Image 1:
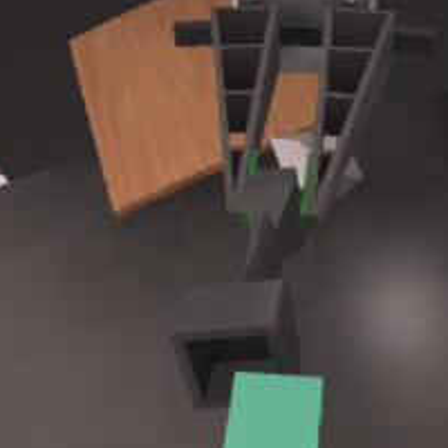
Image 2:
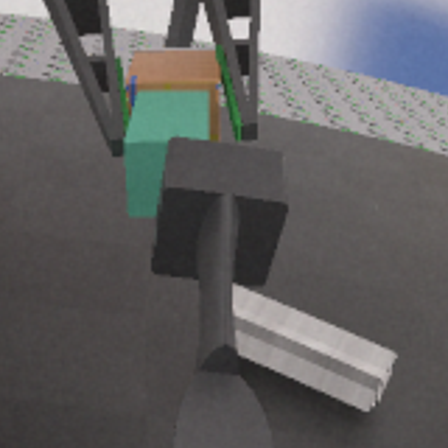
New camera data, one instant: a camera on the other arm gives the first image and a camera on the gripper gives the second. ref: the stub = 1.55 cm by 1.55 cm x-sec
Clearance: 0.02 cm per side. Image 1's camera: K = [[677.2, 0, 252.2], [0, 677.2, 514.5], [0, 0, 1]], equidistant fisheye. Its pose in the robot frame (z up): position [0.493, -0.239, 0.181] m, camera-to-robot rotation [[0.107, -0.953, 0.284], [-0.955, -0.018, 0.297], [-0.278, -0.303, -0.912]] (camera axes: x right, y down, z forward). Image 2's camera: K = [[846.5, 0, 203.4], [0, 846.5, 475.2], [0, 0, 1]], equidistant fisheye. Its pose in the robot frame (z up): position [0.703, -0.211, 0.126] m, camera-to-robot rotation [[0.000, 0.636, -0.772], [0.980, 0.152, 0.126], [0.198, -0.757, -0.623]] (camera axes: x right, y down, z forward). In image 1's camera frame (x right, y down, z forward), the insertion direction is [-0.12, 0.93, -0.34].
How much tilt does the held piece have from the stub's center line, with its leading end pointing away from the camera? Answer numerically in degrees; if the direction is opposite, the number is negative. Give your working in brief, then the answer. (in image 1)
Leading end at [233, 370]
50 mm back along its center line: [268, 238]
If it were straight, that would be at [262, 191]
The difference has a component of 39.5 px further from the camera
At about 2.88 px/mm, that's 39.5 / 2.88 = 13.7 mm
Its rear end leans asin(13.7 / 50) = 16° that way, so its leading end points nearer to the camera
=> -16
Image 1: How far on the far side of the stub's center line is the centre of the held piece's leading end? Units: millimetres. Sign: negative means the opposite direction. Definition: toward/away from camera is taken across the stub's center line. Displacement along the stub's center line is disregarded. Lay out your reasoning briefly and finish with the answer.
Image 1: leading end at [233, 370], stub at [280, 396]
Image 2: leading end at [218, 186], stub at [167, 179]
Let g be the gap along the axis, d the offset away from image 1's camera, and s the offset to the right in image 1
s ≈ -9.5 mm
In image 1 it looks 4.0 mm out along the axis: 0.87 g - 0.5 d - 0.02 s = 4.0
In image 2 it looks 0.3 mm out along the axis: 0.39 g + 0.89 d + 0.25 s = 0.3
Solving: g = 4.9 mm, d = 0.9 mm
=> +0.9
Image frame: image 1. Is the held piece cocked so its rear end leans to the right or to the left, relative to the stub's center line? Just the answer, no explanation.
Right
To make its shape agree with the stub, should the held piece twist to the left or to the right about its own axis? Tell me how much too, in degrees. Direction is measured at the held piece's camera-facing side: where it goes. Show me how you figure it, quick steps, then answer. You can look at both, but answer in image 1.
Across its leading end, its midline runs from [182, 373] to [286, 367]
Matched to the stub, that would run from [180, 366] to [287, 374]
So it's rolled about 10° to the left
=> 10° right
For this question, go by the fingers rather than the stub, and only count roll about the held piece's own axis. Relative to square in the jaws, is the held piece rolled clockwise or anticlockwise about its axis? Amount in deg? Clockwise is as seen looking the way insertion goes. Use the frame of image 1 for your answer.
10° clockwise
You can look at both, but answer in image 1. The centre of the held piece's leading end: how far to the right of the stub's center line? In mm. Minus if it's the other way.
-9.5
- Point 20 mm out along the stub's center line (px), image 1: [290, 311]
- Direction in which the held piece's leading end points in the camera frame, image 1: [-0.15, 0.80, -0.58]
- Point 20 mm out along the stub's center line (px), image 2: [162, 224]
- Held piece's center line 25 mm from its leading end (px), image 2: [216, 283]
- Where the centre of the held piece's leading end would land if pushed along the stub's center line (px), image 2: [217, 176]
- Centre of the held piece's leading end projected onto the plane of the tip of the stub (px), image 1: [229, 391]
